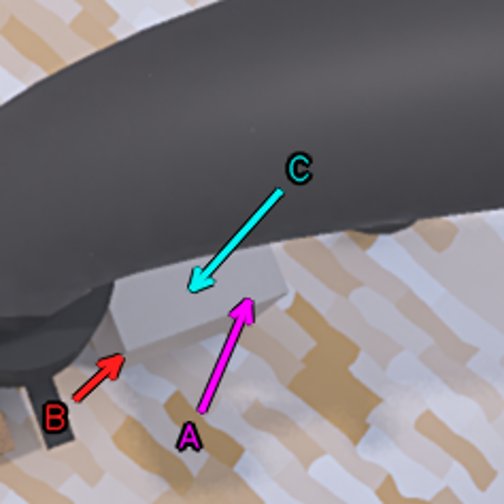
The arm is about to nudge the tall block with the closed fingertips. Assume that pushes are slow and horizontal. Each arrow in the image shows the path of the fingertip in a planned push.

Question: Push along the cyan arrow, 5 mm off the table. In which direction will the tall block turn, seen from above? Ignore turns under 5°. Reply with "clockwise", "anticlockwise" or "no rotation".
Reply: no rotation
